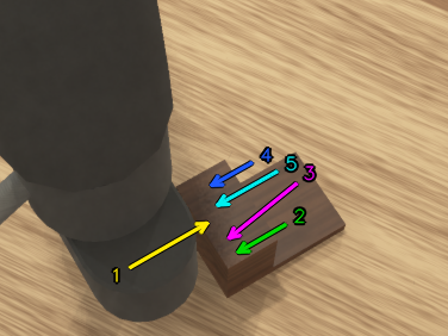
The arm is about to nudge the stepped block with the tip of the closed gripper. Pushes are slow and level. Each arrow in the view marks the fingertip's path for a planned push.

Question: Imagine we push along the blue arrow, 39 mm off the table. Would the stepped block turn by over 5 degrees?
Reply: Yes.
